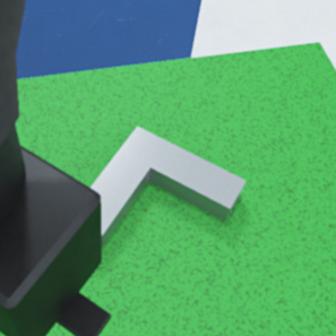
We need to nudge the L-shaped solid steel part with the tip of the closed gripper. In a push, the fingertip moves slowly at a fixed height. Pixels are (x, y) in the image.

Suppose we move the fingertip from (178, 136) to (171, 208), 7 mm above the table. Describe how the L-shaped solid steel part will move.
It slides, and turns clockwise by about 20° (seen from above).
